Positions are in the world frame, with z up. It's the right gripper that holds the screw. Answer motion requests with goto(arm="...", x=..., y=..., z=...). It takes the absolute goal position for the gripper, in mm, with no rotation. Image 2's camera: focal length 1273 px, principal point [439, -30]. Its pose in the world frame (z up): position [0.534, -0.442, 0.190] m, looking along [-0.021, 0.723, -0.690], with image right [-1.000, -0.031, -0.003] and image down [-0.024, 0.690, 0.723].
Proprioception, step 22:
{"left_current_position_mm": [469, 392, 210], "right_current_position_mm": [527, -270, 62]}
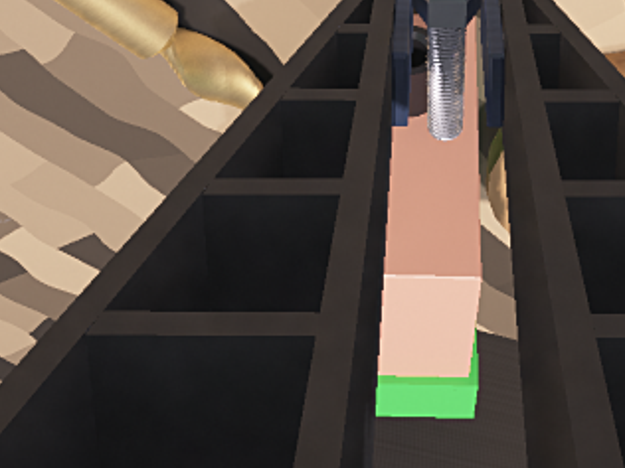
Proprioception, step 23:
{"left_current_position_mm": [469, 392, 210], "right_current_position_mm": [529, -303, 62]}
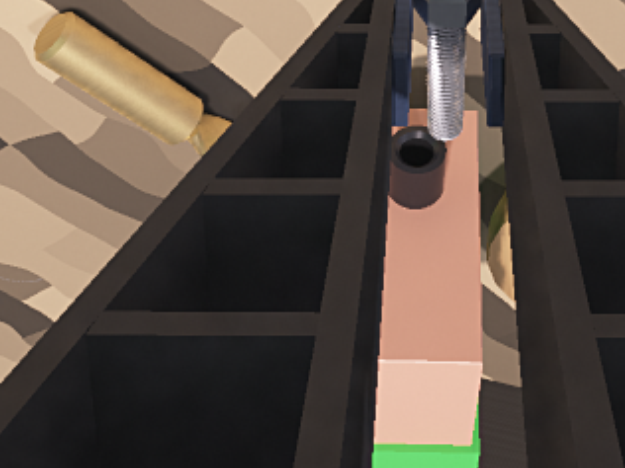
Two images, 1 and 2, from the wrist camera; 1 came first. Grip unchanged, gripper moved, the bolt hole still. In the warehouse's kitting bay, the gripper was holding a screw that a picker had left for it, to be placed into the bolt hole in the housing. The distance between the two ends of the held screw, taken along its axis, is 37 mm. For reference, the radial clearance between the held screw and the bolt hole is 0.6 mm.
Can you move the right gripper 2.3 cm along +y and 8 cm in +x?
goto(arm="right", x=609, y=-280, z=62)
